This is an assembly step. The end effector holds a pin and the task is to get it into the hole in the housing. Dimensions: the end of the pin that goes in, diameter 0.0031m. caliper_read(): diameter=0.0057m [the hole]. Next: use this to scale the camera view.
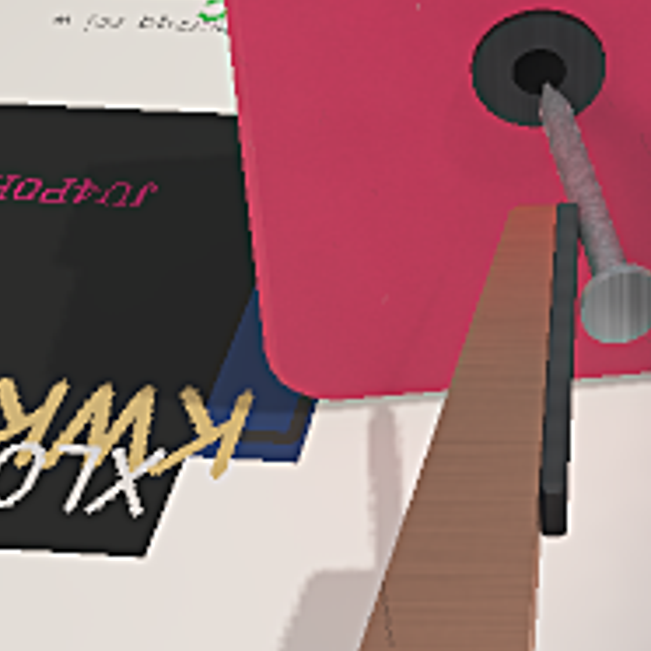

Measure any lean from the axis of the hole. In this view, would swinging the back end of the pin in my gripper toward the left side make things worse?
No
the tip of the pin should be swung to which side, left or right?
right
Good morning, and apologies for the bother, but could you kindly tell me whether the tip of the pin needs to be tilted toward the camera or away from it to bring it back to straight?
Toward
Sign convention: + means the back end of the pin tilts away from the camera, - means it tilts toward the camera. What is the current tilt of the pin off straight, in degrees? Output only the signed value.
-4
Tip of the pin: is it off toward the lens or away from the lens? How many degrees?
Away from the lens, 4°
